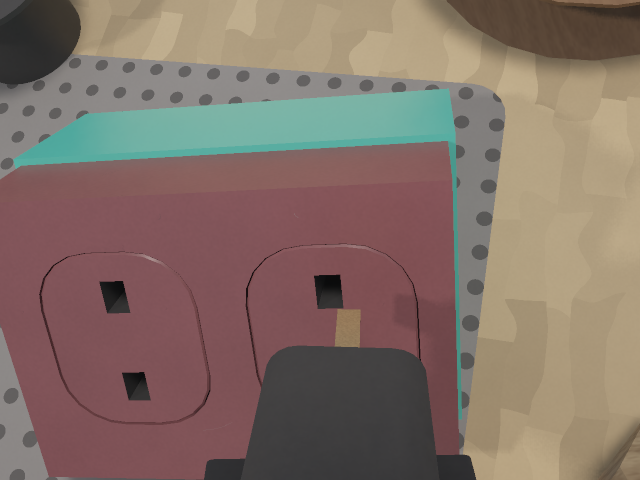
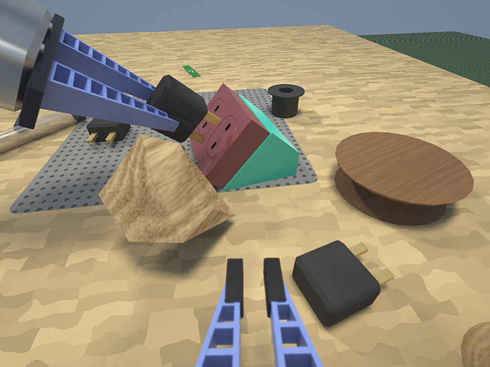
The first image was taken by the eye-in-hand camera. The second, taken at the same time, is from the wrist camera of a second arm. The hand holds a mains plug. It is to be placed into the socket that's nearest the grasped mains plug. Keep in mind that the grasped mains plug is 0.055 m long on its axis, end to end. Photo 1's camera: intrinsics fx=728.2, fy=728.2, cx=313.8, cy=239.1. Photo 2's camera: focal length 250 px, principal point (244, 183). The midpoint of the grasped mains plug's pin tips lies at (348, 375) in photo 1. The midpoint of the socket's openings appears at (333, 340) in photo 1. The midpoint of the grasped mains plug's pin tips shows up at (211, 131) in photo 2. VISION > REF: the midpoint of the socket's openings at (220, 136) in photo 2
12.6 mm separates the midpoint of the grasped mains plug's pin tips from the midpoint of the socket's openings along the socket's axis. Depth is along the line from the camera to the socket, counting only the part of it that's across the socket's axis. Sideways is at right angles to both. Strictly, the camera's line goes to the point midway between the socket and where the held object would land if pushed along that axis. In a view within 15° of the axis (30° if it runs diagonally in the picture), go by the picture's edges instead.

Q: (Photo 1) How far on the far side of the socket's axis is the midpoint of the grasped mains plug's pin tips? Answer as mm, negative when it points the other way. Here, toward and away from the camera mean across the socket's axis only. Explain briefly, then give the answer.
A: Photo 1: tip at (348, 375), socket at (333, 340)
Photo 2: tip at (211, 131), socket at (220, 136)
Let g be the gap along the axis, d the offset away from photo 1's camera, and s the offset to the right in photo 1
s ≈ 3.9 mm
In photo 1 it looks 5.7 mm out along the axis: 0.55 g + 0.84 d - 0.02 s = 5.7
In photo 2 it looks 9.4 mm out along the axis: 0.89 g + 0.22 d - 0.39 s = 9.4
Solving: g = 12.6 mm, d = -1.4 mm
Answer: -1.4
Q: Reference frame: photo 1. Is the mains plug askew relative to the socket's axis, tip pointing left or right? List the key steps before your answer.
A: Tip at (348, 375)
20 mm back along its center line: (345, 448)
If it were straight, that would be at (337, 448)
The difference has a component of 7.9 px right
At about 6.32 px/mm, that's 7.9 / 6.32 = 1.2 mm
Its rear end leans asin(1.2 / 20) = 3° that way, so its tip points left
Answer: Left
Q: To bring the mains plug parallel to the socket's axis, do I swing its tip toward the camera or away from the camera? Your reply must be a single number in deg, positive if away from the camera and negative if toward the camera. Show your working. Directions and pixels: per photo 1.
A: If it were straight, the mains plug would be seen about 35° from end-on
It's seen about 35° from end-on
Its rear end leans 35 - 35 = 0°
Answer: 0
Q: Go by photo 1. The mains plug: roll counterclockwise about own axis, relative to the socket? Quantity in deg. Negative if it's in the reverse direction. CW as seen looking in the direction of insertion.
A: -5
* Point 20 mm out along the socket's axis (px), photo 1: (321, 401)
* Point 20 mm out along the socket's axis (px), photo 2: (203, 125)
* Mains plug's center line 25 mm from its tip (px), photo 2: (187, 117)
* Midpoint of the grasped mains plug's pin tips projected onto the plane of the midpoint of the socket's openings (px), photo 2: (221, 138)
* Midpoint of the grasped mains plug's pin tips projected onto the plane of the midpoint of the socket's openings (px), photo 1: (354, 338)
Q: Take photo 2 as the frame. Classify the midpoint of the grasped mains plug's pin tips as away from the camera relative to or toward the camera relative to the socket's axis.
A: Toward
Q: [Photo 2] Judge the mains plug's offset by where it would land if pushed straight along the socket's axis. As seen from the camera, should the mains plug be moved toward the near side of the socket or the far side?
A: far
